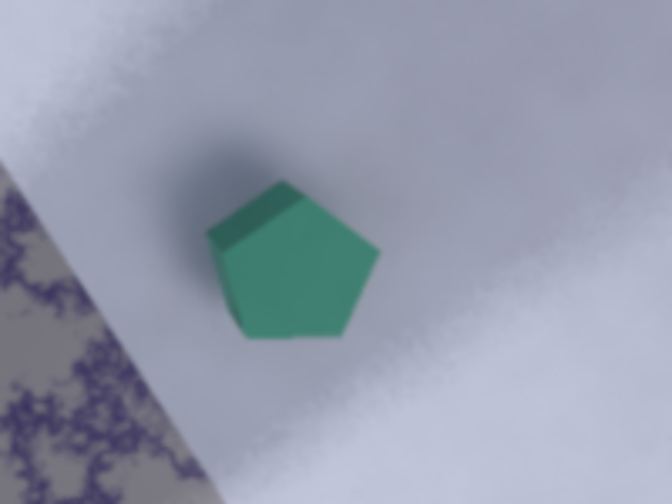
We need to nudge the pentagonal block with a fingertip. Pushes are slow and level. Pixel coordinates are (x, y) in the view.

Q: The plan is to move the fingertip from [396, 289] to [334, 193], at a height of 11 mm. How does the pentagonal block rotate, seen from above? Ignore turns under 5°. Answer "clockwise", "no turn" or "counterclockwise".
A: counterclockwise
